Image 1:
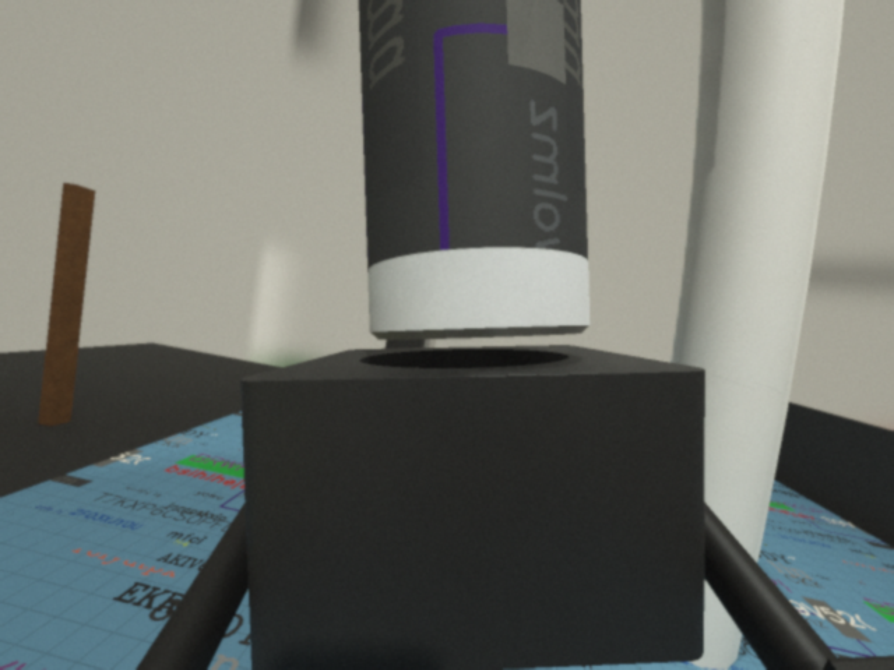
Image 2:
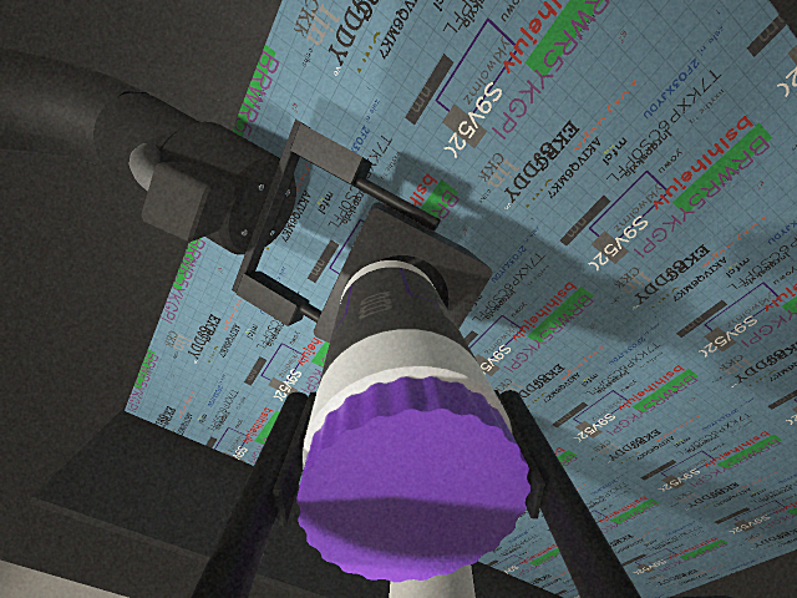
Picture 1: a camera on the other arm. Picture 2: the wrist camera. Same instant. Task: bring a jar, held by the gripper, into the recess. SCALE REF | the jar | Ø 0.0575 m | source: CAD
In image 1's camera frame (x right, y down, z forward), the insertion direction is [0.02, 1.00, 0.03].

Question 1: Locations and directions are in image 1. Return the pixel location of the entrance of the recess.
(463, 356)
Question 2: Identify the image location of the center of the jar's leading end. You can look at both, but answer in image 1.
(478, 336)
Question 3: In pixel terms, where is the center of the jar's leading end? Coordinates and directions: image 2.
(389, 306)
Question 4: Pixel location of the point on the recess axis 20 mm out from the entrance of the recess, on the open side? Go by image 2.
(403, 314)
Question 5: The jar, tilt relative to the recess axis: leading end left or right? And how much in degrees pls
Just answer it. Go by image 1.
1 deg right
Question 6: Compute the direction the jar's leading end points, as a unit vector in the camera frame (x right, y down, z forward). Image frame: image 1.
[0.03, 1.00, 0.01]
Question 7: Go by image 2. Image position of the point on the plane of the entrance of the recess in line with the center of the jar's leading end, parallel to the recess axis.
(389, 303)
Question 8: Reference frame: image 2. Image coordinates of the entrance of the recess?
(401, 302)
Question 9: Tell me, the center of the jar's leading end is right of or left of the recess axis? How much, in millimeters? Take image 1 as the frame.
4 mm right
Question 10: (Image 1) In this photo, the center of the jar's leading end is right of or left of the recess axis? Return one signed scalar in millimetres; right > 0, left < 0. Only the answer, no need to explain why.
4
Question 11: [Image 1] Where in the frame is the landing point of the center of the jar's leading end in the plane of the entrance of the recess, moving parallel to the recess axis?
(478, 357)
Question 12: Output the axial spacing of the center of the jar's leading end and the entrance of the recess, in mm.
6
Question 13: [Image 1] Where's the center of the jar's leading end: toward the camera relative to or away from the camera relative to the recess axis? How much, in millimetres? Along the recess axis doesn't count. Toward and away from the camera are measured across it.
6 mm toward
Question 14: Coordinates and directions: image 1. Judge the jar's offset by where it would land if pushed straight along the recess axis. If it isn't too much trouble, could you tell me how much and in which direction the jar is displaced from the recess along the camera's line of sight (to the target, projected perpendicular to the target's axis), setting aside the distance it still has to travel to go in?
6 mm toward the camera
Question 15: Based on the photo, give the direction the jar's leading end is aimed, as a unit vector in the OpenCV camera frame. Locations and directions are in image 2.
[-0.10, -0.34, 0.94]
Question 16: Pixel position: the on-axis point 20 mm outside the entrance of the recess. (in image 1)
(462, 286)
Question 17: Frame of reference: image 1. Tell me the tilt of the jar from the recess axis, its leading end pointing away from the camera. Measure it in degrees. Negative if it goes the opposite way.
-1
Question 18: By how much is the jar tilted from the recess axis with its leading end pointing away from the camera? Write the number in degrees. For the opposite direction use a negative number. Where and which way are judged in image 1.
-1
